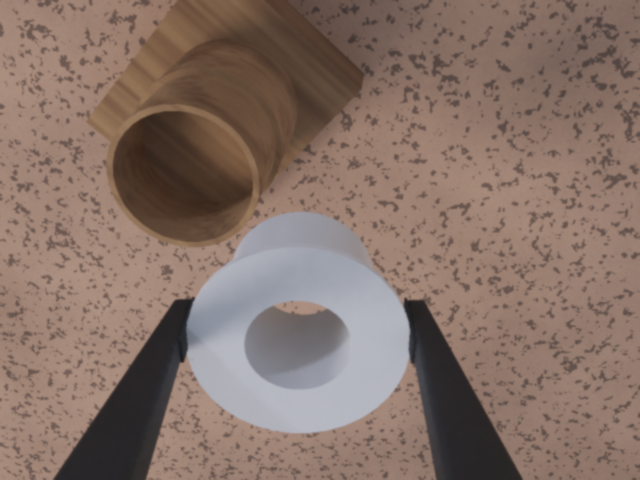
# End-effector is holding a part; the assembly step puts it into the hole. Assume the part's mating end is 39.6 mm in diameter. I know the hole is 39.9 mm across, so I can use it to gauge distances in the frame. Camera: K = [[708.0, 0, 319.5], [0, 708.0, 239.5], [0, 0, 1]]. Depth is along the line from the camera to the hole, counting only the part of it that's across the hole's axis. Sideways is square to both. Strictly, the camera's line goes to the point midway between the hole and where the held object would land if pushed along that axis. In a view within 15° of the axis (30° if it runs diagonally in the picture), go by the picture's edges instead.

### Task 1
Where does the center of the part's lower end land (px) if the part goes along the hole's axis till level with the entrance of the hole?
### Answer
[305, 261]

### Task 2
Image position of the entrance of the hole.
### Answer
[182, 179]

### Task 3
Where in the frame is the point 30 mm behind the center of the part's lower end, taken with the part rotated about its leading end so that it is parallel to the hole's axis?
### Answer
[286, 341]

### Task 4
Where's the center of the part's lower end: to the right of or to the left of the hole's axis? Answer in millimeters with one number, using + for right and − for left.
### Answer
41.0

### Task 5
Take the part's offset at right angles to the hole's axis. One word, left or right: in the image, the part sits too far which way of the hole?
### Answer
right

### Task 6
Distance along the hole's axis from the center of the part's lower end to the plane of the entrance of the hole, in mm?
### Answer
8.1 mm

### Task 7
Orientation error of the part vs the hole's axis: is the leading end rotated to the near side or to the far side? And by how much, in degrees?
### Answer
Far side, 4.4 degrees

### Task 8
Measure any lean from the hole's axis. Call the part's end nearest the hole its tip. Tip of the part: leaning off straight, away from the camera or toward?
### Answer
Away

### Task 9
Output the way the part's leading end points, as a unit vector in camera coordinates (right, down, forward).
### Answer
[0.01, -0.45, 0.89]

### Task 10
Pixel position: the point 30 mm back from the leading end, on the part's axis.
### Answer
[298, 337]

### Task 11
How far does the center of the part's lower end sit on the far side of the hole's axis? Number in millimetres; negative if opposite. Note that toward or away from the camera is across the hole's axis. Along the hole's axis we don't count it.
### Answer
8.9

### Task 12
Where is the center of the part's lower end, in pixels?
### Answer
[302, 275]

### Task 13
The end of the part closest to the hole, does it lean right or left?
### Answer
It leans left.
